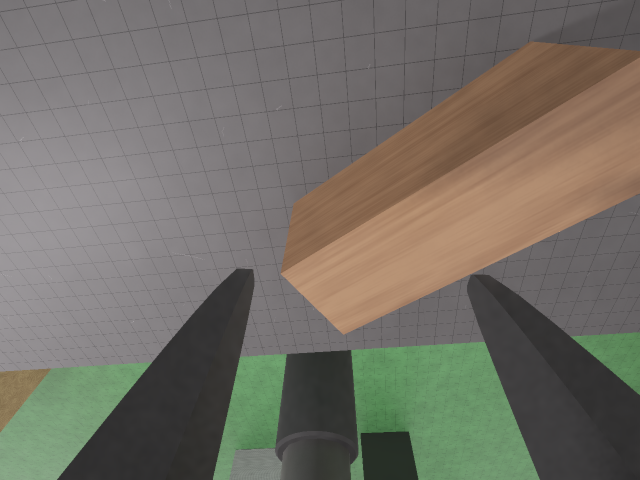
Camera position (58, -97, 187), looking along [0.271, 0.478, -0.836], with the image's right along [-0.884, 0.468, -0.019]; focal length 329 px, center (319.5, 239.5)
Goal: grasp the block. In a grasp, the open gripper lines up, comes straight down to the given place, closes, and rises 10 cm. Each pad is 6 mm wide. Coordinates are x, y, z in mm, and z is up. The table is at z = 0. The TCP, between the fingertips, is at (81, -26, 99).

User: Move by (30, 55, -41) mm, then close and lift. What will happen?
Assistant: It slips out as the fingers close.
